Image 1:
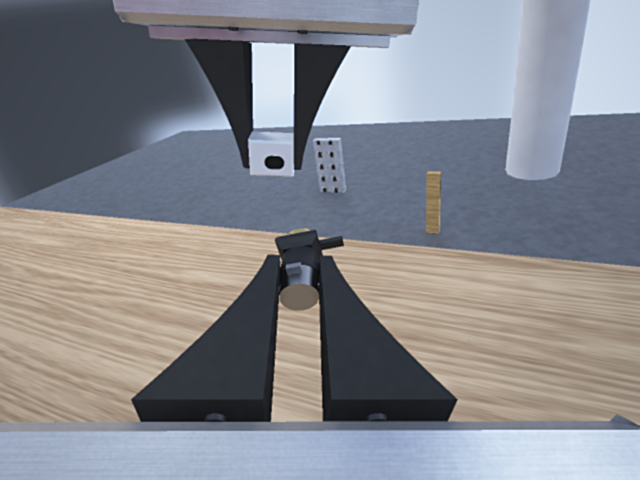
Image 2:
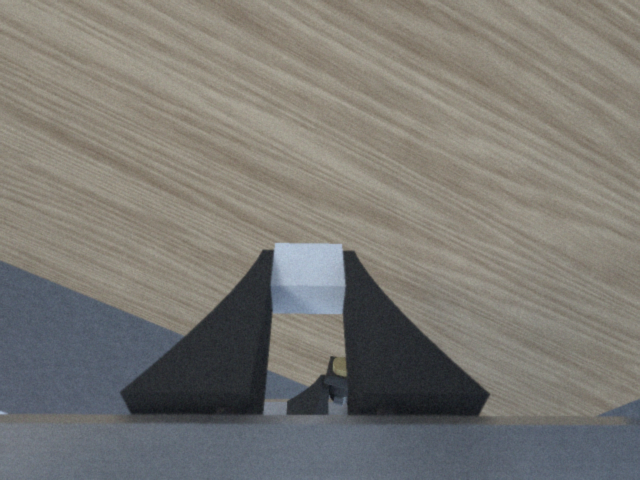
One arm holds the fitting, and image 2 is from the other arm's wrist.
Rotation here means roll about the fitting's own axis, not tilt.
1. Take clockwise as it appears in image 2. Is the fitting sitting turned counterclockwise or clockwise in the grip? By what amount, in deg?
14.4 deg clockwise
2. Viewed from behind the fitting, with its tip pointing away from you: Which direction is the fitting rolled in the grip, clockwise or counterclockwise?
counterclockwise
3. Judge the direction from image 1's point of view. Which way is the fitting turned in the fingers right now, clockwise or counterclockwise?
counterclockwise
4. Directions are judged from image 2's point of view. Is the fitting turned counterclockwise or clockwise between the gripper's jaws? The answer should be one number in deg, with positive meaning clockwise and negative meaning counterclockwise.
14.4
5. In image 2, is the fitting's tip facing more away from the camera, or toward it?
toward
